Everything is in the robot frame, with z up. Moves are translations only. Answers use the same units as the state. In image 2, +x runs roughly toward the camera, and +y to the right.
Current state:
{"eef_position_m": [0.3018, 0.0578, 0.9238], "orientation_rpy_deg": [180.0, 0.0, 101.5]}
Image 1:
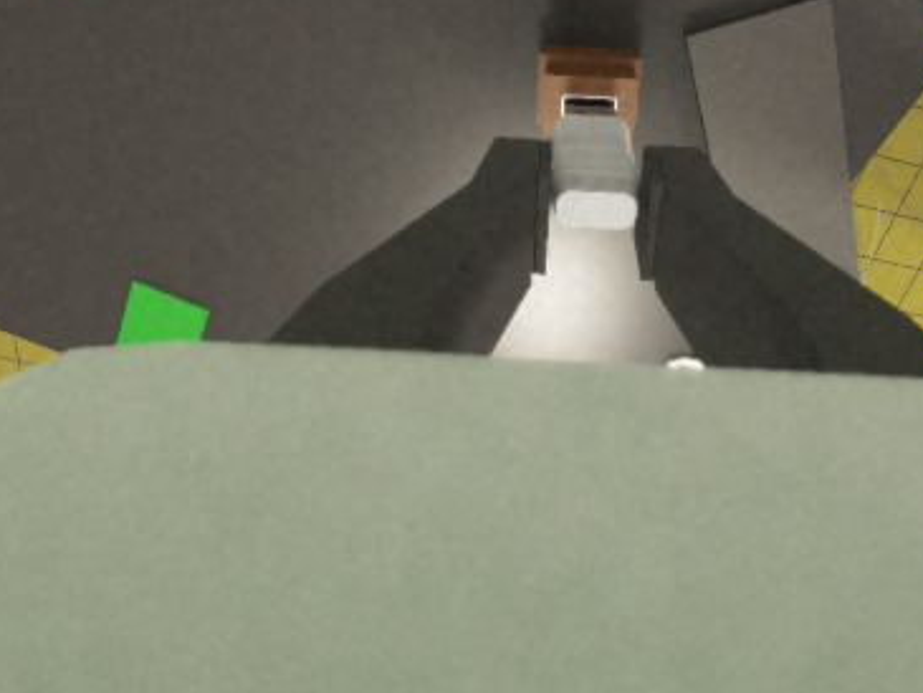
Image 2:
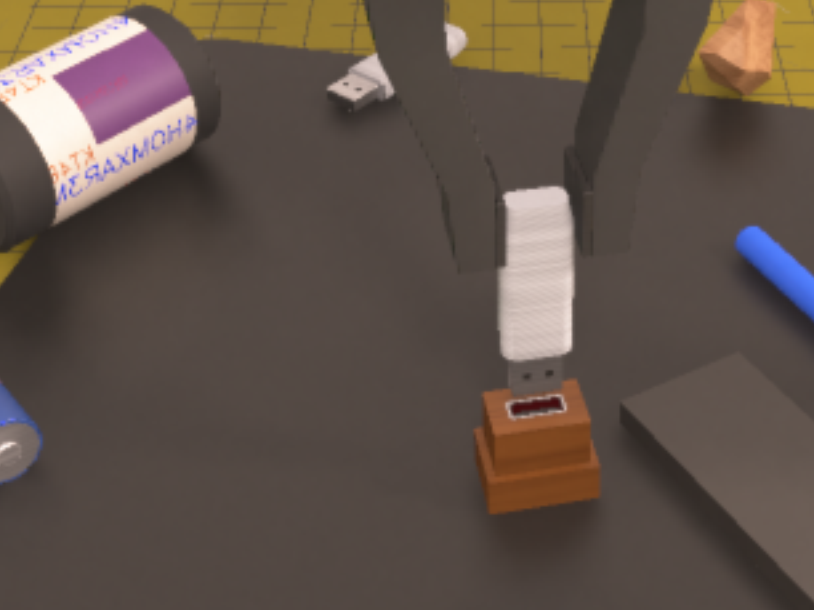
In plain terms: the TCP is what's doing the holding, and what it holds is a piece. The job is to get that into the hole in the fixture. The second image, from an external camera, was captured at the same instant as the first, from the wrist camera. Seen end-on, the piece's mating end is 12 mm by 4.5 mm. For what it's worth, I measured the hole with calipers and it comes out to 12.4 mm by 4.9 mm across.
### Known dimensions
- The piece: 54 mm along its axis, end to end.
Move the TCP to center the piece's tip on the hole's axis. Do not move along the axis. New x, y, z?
[0.3018, 0.0578, 0.9238]
